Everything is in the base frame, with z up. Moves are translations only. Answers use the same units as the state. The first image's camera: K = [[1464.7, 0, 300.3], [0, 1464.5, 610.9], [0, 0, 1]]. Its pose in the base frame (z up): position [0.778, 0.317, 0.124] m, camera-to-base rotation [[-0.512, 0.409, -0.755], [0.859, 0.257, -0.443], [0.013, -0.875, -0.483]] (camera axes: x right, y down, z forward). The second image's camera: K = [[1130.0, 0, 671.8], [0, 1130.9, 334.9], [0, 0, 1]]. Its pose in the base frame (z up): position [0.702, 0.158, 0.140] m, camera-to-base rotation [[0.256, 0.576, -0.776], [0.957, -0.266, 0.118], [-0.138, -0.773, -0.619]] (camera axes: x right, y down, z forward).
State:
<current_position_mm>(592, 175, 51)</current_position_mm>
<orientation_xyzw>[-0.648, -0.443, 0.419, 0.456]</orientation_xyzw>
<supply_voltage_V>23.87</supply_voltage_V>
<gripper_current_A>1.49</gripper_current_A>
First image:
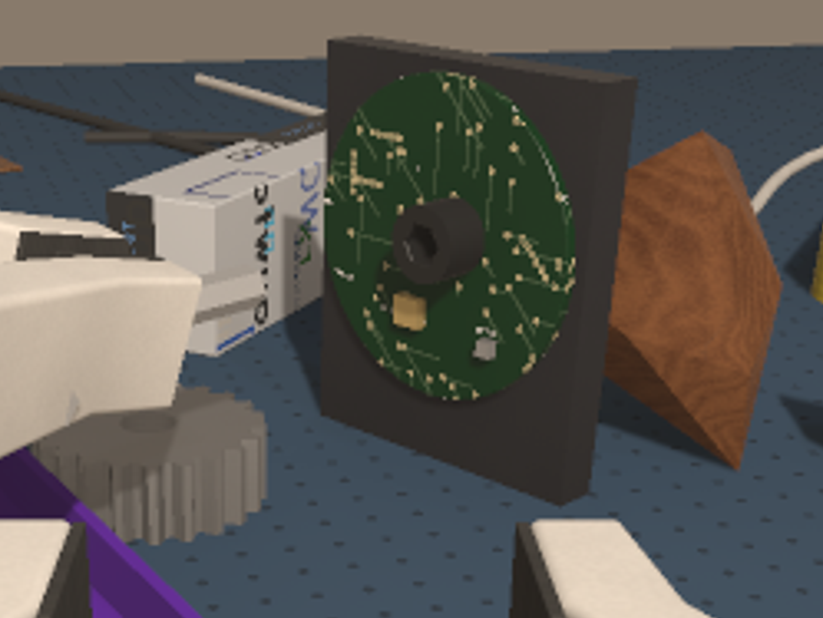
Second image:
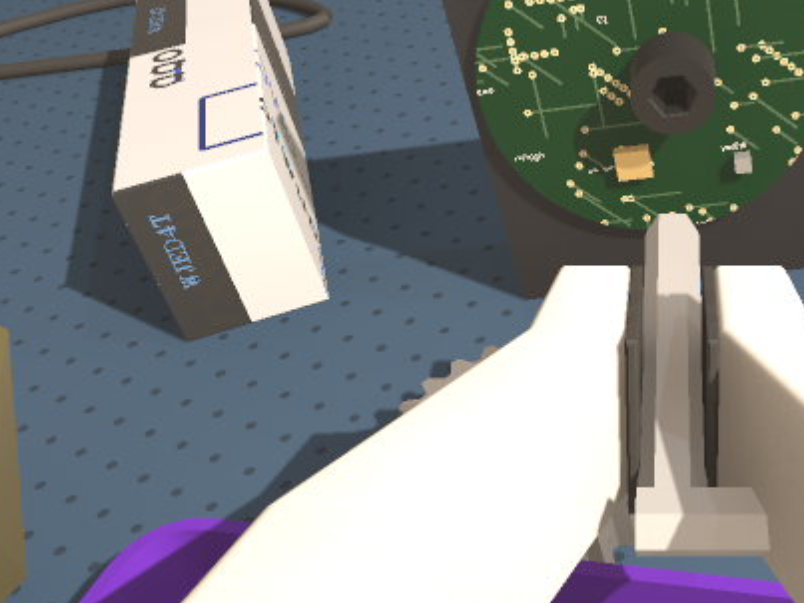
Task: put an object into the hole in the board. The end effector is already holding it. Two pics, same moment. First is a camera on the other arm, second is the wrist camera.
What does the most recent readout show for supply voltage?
23.87 V
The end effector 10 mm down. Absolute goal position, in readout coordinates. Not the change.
(592, 175, 41)
